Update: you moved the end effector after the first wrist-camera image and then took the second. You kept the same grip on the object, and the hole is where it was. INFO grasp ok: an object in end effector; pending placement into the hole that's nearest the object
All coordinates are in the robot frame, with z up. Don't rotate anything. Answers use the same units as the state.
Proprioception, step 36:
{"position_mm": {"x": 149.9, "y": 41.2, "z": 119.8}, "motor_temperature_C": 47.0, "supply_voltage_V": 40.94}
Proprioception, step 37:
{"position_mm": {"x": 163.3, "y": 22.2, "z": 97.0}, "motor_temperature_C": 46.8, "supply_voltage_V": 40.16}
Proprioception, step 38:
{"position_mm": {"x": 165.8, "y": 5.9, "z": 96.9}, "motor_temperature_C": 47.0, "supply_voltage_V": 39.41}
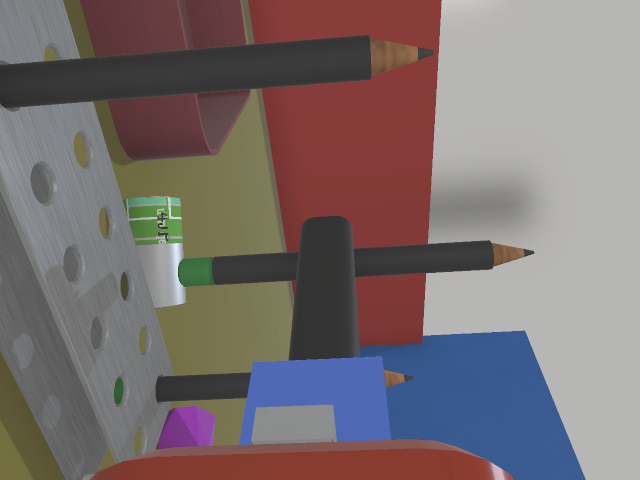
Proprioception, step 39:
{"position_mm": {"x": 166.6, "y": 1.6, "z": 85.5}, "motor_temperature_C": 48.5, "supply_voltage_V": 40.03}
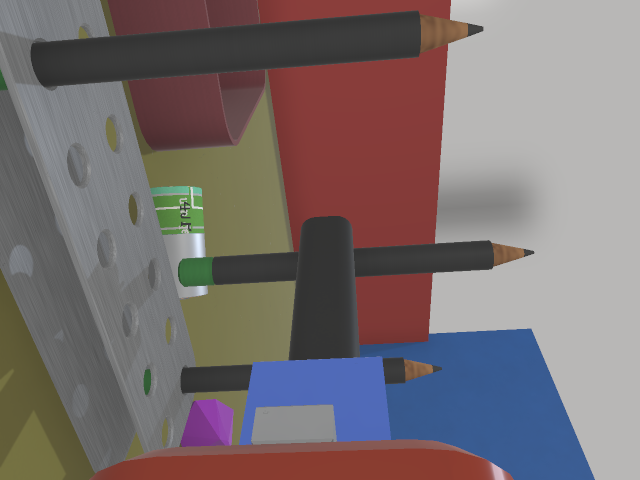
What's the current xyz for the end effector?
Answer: {"x": 166.6, "y": 1.6, "z": 85.5}

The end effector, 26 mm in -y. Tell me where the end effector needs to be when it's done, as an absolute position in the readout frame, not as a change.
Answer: {"x": 166.6, "y": -24.4, "z": 85.5}
